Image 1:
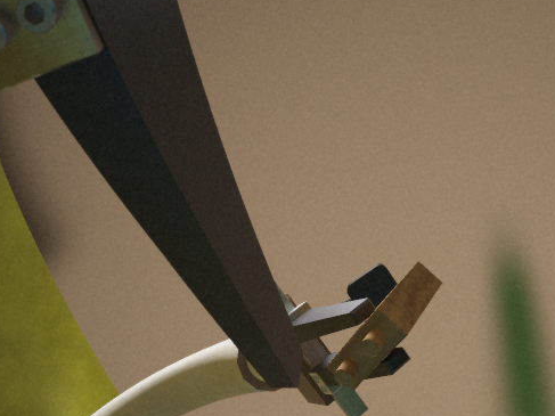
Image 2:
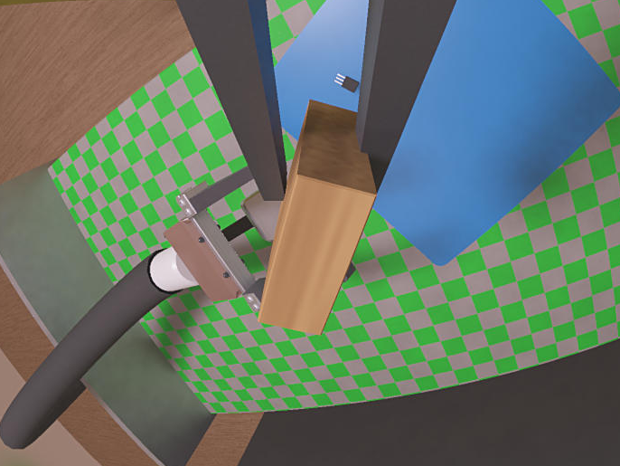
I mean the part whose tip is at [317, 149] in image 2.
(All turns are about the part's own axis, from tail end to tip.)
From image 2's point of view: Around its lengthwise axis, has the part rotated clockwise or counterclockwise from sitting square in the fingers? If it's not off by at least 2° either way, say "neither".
clockwise

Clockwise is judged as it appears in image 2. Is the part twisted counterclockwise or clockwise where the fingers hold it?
clockwise
